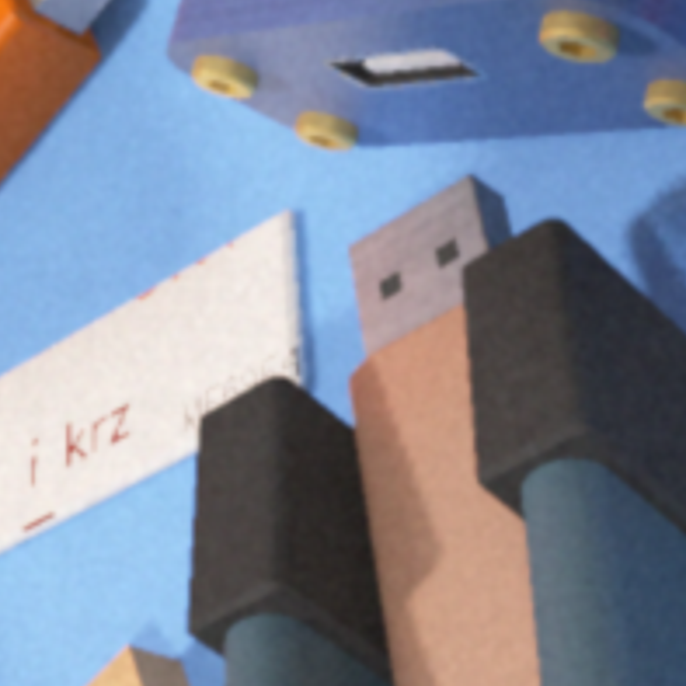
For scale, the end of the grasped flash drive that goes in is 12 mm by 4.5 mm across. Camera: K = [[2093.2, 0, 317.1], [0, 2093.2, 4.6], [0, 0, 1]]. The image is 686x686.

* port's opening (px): (403, 69)
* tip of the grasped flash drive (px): (424, 220)
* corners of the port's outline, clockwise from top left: (327, 63), (441, 50), (483, 75), (368, 87)
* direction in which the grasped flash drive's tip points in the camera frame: [-0.13, -0.73, 0.68]
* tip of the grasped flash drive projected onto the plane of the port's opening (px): (454, 94)
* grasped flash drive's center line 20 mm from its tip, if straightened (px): (363, 481)
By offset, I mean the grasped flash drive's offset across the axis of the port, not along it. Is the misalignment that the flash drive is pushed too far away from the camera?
Yes
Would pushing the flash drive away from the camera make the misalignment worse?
Yes
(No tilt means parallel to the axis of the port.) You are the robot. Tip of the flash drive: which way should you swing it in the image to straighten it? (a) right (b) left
a
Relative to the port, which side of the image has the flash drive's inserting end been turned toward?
Left
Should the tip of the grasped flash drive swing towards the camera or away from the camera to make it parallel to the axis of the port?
towards
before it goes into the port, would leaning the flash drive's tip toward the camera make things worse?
no
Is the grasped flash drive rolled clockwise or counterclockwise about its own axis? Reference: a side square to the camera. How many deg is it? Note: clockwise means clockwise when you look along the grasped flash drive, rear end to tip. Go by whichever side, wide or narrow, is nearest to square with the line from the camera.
31° counterclockwise
